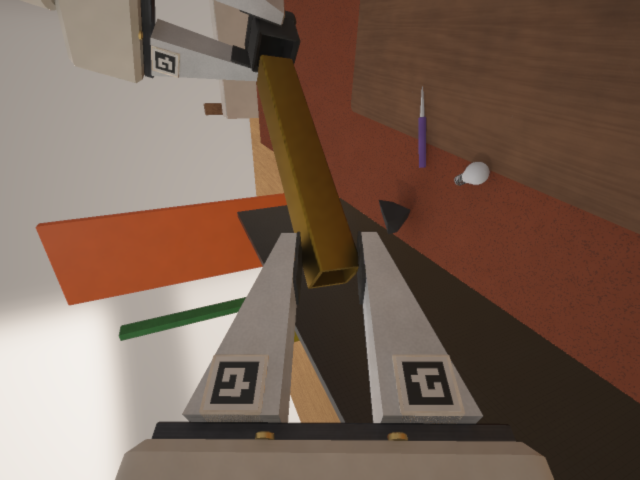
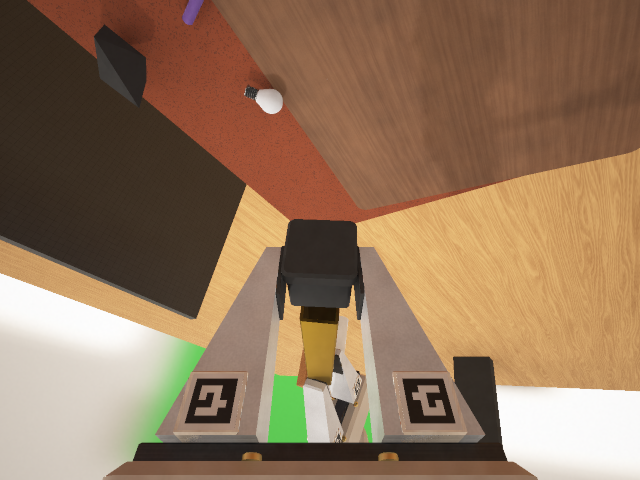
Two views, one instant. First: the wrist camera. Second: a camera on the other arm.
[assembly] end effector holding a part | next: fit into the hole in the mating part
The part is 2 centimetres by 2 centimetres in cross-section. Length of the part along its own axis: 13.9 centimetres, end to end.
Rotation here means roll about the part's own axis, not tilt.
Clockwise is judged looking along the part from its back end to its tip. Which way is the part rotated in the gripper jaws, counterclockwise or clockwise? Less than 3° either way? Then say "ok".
Clockwise
